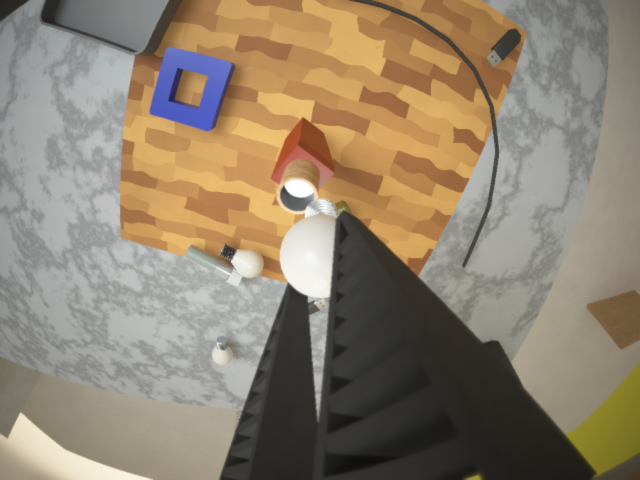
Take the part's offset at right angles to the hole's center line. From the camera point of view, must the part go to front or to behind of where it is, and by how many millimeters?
To front, 4.3 mm
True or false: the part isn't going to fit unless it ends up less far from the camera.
True
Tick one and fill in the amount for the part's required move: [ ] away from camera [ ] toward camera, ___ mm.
Toward camera, 4.3 mm
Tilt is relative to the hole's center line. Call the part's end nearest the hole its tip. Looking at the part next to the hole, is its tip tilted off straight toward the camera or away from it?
Its tip is tilted off away from the camera.
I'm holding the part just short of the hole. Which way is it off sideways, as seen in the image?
Right.
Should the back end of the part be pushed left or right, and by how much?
Left, 2°
